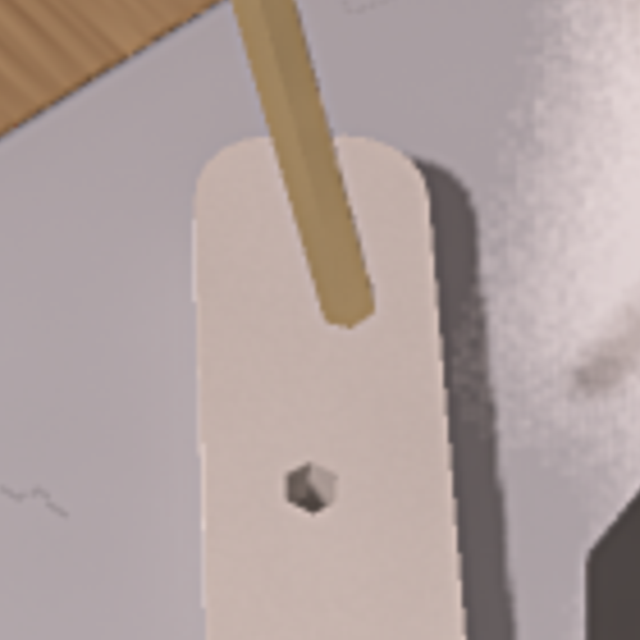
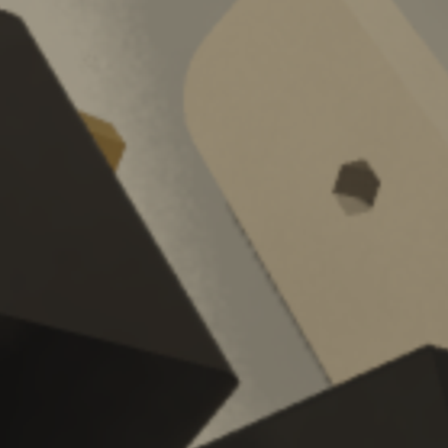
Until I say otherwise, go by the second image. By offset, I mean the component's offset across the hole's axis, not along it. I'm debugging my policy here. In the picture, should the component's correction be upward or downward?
Upward
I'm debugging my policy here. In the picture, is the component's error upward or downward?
Downward
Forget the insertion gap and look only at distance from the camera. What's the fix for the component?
Move it toward the camera.
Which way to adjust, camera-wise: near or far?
Near.
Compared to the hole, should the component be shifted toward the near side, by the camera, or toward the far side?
Toward the near side, 1 mm.
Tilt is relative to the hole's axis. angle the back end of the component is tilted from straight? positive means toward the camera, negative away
+13°
